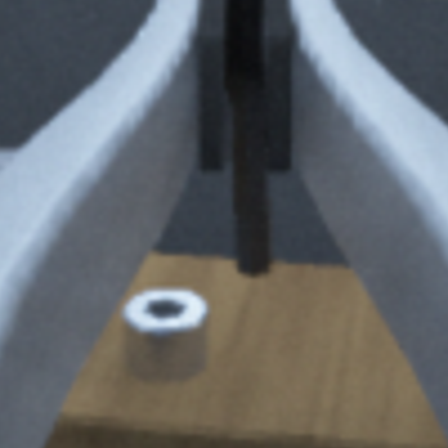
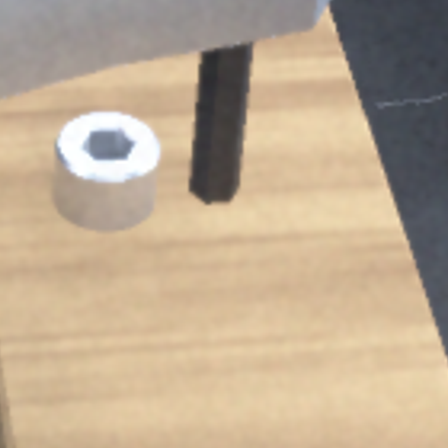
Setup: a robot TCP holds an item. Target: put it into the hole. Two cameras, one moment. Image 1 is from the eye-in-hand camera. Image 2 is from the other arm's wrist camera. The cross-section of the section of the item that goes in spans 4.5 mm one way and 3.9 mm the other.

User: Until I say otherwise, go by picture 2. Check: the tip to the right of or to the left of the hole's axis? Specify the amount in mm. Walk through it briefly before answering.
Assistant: Tip at (213, 191), hole at (107, 143)
Gap along the axis ≈ 1.3 mm
Pushed straight in, it lands at (212, 203)
Its miss has a component of 109.4 px to the right
Scale that way ≈ 11.38 px/mm
Offset = 109.4 / 11.38 = 9.6 mm
=> Right, 9.6 mm
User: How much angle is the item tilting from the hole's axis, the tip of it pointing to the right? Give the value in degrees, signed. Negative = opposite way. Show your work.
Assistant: Tip at (213, 191)
10 mm back along its center line: (222, 98)
If it were straight, that would be at (222, 101)
The difference has a component of 0.8 px to the left
At about 11.95 px/mm, that's 0.8 / 11.95 = 0.1 mm
Its rear end leans asin(0.1 / 10) = 1° that way, so its tip points to the right
=> 1
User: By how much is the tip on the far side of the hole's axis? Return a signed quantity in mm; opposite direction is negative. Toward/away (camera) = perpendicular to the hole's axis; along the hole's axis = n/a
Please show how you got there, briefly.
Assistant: Picture 2: tip at (213, 191), hole at (107, 143)
Picture 1: tip at (254, 270), hole at (165, 308)
Let g be the gap along the axis, d the offset away from picture 2's camera, and s the offset to the right in picture 2
s ≈ 9.6 mm
In picture 2 it looks -3.6 mm out along the axis: 0.77 g + 0.64 d - 0.02 s = -3.6
In picture 1 it looks 10.3 mm across the axis (right is positive): -0.91 d + 0.42 s = 10.3
Solving: g = 1.3 mm, d = -6.9 mm
=> -6.9
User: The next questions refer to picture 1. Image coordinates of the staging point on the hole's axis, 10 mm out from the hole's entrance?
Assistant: (164, 224)
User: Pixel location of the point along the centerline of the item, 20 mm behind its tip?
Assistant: (248, 104)
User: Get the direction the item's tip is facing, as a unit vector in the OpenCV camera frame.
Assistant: [0.04, 0.98, 0.18]
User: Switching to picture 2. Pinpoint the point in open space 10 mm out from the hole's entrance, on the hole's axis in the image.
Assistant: (113, 54)
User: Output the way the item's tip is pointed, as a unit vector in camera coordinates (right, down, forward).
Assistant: [-0.02, 0.74, 0.68]
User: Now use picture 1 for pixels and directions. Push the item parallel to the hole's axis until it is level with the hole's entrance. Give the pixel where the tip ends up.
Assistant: (254, 281)
